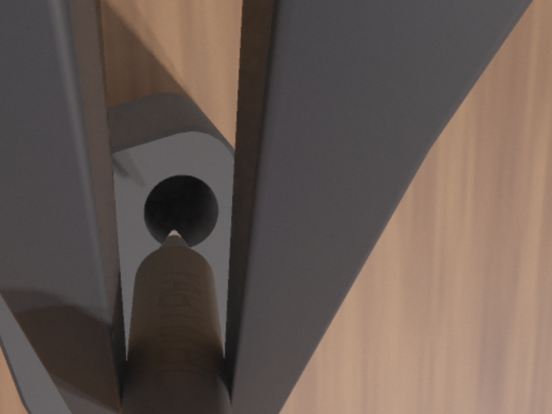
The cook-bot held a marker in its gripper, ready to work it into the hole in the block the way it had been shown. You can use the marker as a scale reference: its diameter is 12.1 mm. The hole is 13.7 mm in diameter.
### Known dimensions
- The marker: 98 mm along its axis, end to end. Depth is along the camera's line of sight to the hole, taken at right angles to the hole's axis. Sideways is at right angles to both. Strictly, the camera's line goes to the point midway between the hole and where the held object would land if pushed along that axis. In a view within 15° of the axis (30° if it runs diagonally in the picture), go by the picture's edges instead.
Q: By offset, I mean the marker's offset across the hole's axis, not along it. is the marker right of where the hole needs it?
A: no
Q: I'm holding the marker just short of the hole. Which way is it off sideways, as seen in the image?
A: Left.
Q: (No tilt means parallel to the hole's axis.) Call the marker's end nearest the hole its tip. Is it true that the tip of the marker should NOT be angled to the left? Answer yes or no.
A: no
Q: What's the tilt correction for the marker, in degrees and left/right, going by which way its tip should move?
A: 6° left
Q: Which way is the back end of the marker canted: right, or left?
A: It's canted left.
